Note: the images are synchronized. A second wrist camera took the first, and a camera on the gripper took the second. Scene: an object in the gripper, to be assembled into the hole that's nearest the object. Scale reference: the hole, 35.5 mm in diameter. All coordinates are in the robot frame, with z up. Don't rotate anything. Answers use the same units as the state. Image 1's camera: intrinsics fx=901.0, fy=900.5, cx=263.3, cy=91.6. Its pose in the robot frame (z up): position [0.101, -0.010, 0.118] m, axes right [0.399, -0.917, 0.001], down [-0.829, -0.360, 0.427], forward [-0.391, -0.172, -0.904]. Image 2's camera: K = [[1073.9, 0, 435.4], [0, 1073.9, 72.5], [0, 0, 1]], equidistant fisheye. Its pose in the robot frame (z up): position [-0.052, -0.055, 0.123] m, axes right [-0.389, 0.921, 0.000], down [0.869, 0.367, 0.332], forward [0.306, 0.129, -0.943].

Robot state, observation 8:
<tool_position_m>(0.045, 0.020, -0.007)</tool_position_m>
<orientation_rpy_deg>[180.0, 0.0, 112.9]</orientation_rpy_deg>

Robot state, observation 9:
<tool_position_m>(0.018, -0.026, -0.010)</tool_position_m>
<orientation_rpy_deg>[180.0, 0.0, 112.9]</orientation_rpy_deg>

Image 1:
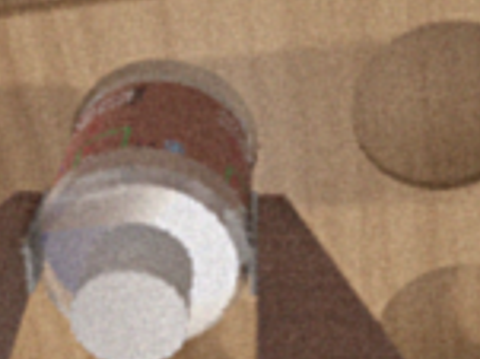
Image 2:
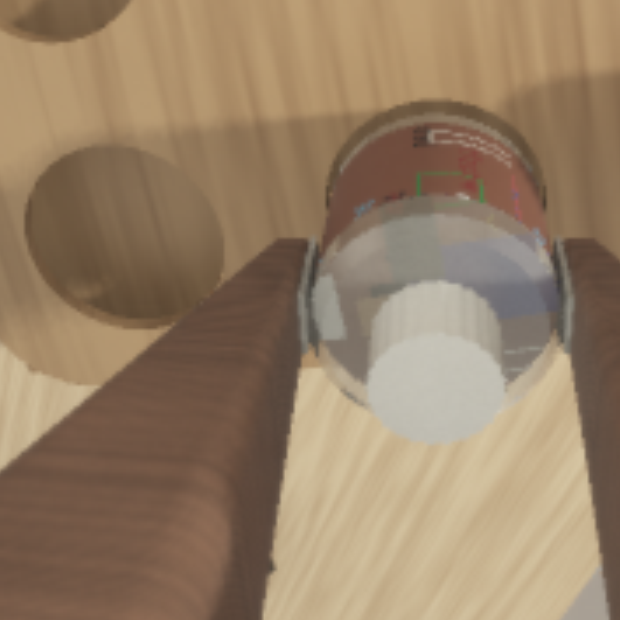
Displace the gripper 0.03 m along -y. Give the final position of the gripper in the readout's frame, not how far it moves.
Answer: (0.018, -0.056, -0.010)

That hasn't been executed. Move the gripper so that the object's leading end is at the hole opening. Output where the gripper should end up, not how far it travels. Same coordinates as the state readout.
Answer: (0.018, -0.026, -0.011)

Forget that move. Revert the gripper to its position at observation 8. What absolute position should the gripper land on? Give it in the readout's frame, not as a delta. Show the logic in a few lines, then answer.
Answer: Now at (0.018, -0.026, -0.010)
Move by (0.027, 0.046, 0.003)
x: 0.018 + 0.027 = 0.045
y: -0.026 + 0.046 = 0.020
z: -0.010 + 0.003 = -0.007
Answer: (0.045, 0.020, -0.007)
